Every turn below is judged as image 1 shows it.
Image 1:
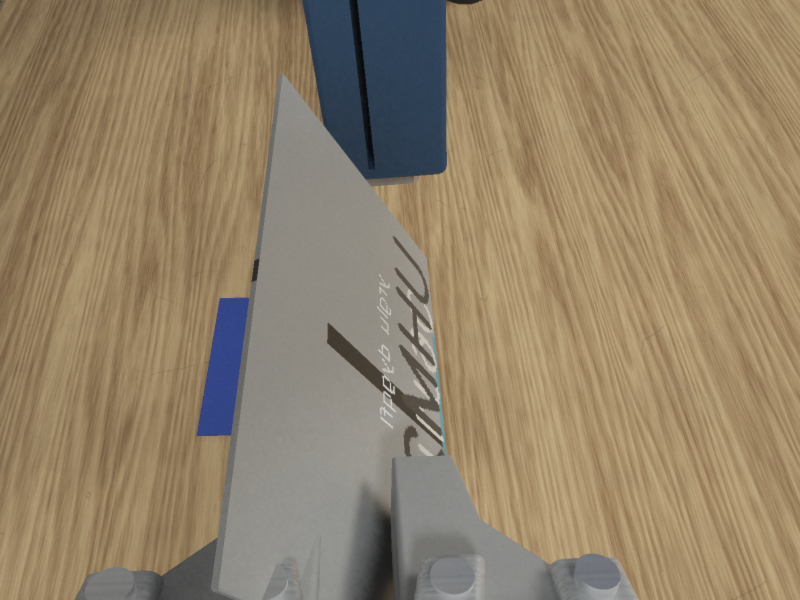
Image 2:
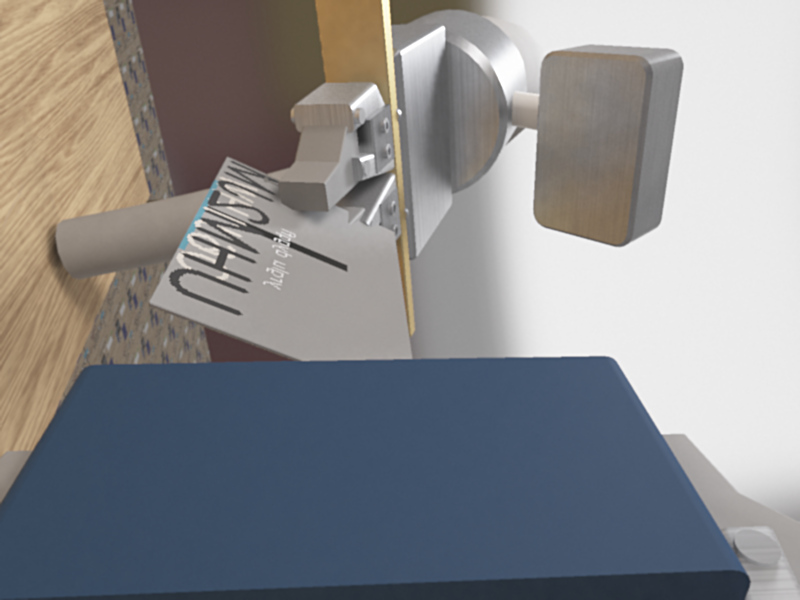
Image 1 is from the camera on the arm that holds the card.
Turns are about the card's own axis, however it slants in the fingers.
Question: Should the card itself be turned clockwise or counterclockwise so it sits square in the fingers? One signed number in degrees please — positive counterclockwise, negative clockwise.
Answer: -32
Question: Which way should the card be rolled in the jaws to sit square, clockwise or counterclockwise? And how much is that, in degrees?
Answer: 32 degrees clockwise
